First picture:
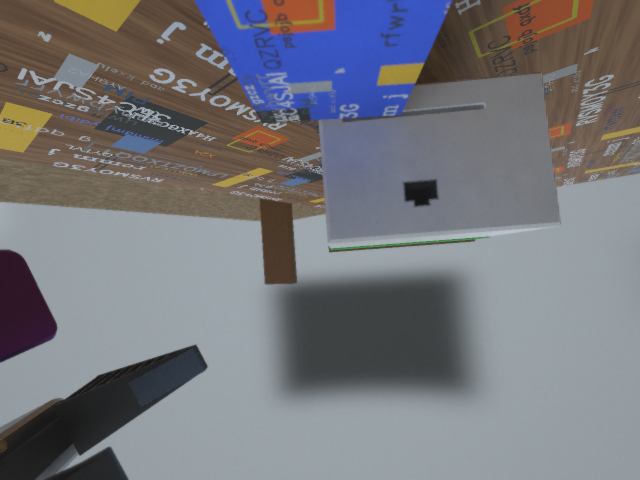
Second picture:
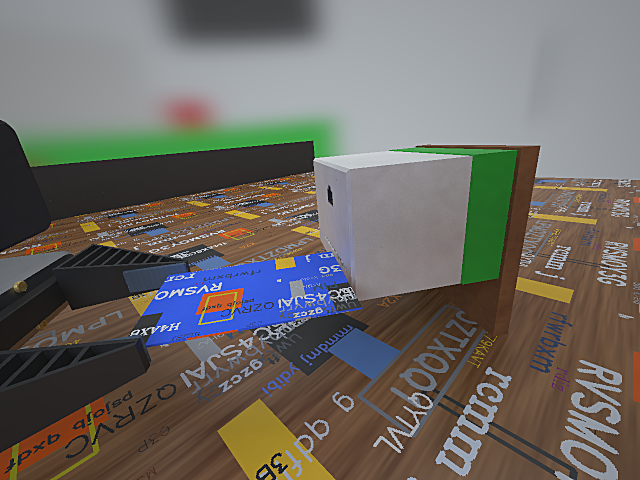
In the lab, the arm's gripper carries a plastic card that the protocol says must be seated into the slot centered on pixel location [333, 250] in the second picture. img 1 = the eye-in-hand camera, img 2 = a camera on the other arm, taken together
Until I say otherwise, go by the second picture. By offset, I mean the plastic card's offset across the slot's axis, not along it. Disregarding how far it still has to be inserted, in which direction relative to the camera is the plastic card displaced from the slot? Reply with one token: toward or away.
toward

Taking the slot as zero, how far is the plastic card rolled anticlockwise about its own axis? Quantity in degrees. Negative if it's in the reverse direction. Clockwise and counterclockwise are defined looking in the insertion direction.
-2
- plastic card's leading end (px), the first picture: (330, 118)
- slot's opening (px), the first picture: (413, 112)
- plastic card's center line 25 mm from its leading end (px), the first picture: (329, 80)
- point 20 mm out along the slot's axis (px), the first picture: (428, 83)
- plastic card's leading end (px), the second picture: (344, 274)
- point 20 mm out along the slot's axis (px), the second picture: (299, 255)
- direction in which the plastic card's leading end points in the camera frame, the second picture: [0.98, -0.14, 0.14]
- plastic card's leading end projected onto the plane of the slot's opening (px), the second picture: (349, 273)
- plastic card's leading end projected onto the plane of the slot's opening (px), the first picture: (330, 121)

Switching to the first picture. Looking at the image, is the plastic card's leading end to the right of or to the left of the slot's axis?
left
